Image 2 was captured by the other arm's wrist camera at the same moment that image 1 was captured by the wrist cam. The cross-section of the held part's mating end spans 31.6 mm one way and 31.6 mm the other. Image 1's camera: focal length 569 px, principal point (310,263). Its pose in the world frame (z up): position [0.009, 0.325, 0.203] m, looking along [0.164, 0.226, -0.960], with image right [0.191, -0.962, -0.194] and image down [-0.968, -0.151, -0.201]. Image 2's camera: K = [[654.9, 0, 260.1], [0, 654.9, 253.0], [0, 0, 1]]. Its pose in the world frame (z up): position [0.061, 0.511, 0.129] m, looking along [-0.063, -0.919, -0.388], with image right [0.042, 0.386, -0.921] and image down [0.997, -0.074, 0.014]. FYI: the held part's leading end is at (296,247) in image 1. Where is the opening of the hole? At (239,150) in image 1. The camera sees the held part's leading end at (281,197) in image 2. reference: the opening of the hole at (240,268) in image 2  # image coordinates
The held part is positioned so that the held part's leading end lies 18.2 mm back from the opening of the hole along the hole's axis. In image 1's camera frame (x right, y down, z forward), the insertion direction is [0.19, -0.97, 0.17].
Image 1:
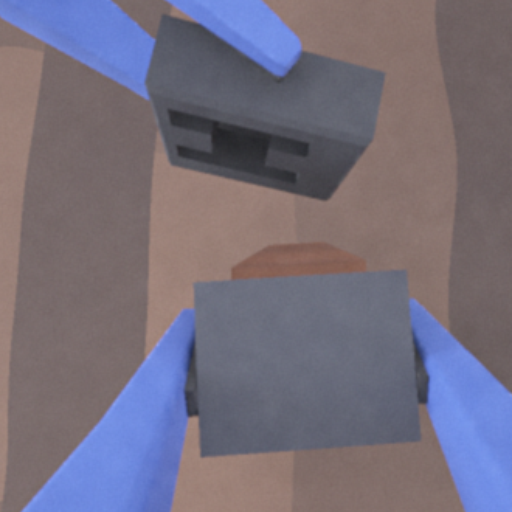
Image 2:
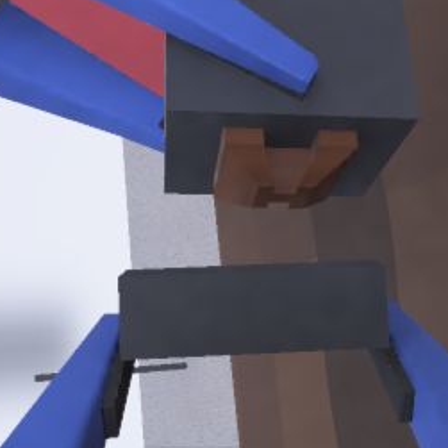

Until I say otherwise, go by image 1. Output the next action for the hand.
Swing the held part's tail end 15 deg to the left, pivoting on its leading end. Twist it 6 deg clockwise, as seen from its tail end. Shift the held part 19.2 mm to the left and 12.0 mm toward the viewer. Then slide it straight in.

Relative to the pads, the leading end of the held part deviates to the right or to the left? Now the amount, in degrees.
1 deg left
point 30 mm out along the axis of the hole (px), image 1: (212,269)
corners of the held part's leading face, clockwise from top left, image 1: (269,244), (323,241), (320,250), (271,252)
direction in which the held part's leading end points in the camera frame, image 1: [-0.06, -0.99, 0.12]
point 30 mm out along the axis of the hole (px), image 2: (234,134)
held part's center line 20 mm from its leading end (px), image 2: (277,127)
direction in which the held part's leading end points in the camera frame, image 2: [0.05, 0.95, -0.32]
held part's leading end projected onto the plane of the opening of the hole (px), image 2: (285,270)
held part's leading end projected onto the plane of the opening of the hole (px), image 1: (309,182)
